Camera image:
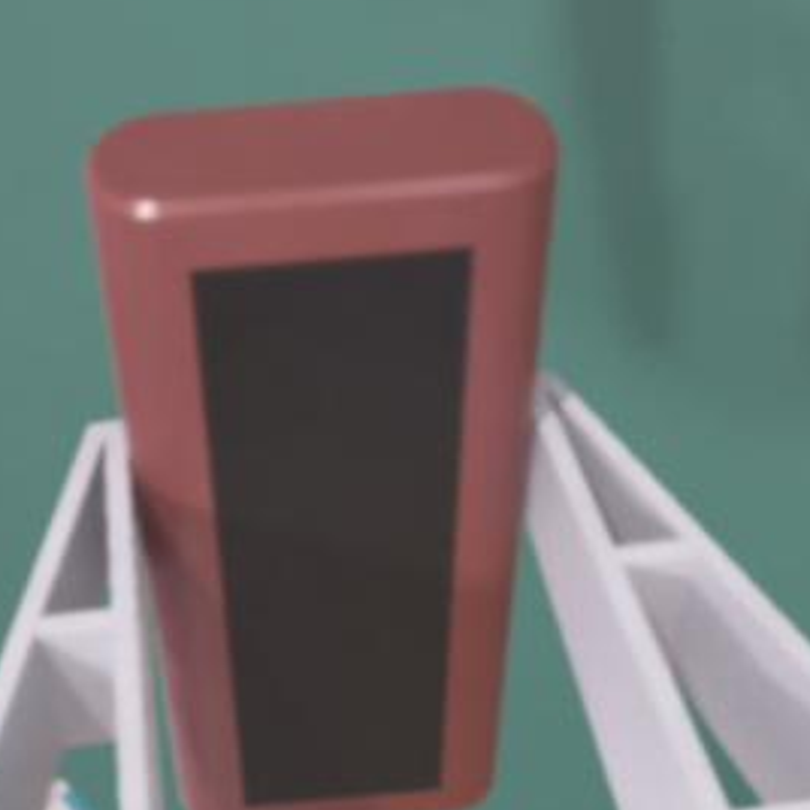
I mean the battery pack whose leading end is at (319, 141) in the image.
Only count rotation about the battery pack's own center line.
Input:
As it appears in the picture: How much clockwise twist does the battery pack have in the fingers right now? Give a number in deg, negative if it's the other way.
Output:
2
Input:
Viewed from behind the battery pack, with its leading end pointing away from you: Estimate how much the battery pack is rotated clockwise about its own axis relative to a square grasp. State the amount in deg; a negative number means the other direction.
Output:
-2
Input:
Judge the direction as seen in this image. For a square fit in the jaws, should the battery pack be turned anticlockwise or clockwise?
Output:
anticlockwise
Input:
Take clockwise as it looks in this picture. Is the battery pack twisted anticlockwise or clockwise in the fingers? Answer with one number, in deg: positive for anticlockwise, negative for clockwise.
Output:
-2
